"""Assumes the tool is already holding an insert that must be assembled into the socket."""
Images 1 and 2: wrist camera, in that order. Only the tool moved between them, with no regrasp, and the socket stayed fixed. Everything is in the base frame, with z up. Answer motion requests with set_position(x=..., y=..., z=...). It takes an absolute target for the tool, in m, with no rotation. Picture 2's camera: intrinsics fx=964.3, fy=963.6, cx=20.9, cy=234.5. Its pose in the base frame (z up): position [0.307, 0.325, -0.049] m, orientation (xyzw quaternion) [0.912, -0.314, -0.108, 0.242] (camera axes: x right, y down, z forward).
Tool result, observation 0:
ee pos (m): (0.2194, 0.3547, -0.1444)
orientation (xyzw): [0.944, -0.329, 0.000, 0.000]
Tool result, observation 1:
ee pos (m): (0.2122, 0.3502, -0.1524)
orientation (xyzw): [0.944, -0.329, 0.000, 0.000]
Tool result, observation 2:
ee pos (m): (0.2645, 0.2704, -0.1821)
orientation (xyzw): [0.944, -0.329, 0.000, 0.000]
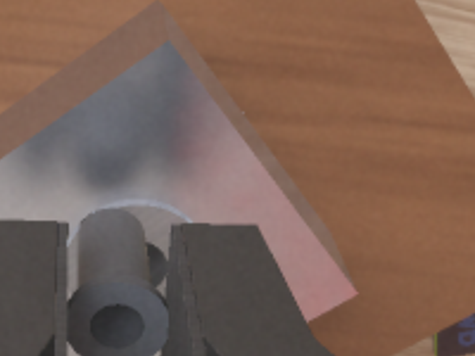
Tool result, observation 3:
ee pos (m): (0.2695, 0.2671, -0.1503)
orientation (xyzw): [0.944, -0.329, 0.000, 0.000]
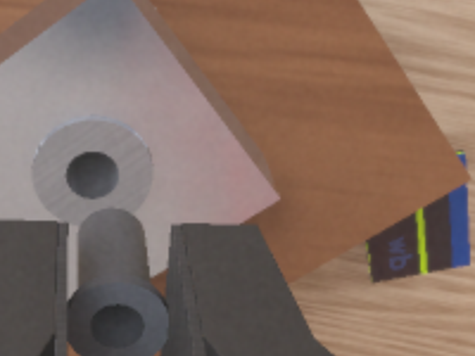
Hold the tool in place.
set_position(x=0.2695, y=0.2671, z=-0.1503)
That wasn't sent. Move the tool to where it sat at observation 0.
set_position(x=0.2194, y=0.3547, z=-0.1444)
